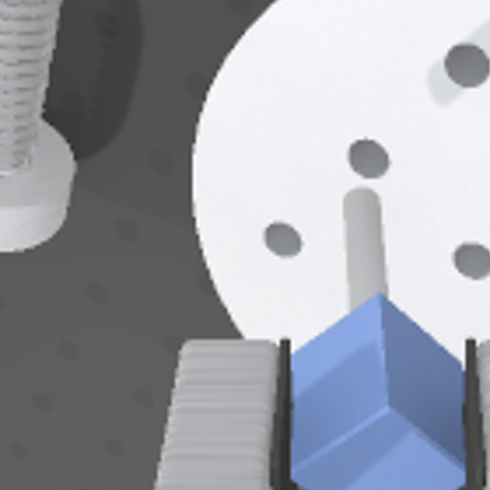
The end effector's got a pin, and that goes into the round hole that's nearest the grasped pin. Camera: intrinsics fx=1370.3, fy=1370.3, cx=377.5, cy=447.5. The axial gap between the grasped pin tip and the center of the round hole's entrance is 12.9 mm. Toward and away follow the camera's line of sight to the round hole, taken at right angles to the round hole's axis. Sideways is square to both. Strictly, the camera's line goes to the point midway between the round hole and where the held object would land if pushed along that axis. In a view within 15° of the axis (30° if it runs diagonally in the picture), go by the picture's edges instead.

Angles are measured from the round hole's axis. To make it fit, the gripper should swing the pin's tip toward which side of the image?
Right

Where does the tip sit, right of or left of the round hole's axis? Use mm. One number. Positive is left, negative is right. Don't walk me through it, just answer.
-2.8

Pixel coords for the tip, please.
(361, 202)

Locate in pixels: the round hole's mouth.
(368, 159)

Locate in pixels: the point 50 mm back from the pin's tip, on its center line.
(378, 441)

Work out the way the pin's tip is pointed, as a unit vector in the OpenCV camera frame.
[-0.05, -0.72, 0.69]

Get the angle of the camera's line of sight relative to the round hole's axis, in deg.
34°

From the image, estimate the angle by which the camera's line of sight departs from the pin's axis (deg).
36°

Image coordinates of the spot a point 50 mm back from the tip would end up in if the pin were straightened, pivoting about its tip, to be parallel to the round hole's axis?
(232, 400)

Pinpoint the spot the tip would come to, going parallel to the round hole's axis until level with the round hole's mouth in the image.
(387, 162)

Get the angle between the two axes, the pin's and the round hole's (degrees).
22°
